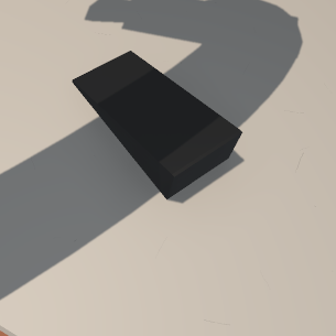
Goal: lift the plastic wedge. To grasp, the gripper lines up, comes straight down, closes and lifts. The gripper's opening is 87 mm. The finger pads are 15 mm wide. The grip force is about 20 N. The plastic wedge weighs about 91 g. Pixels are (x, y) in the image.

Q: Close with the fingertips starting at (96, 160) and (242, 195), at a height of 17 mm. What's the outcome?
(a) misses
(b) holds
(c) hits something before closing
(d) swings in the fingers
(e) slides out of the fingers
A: e
